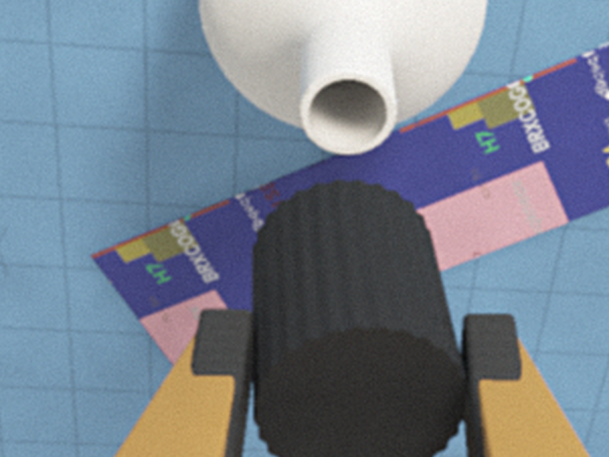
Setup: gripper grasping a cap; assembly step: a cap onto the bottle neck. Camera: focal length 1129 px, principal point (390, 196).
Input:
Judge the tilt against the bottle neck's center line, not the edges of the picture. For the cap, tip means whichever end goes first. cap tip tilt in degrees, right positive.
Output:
-3
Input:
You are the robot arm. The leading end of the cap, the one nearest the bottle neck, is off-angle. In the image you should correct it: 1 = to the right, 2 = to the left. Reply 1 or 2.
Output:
1
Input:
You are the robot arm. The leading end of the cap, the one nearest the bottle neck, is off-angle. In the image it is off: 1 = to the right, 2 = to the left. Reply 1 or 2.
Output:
2
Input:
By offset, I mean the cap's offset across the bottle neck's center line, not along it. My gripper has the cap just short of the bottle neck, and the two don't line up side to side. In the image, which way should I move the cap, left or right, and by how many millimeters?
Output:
Right, 1 mm
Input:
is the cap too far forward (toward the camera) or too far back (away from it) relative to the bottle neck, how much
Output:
too far forward, 2 mm
